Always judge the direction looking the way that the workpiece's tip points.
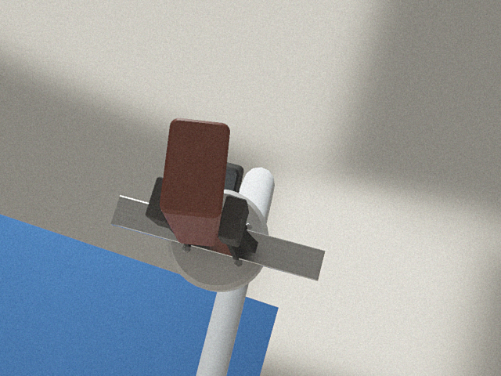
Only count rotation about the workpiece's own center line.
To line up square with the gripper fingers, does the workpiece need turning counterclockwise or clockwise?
counterclockwise

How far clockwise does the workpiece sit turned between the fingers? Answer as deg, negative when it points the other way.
10.1
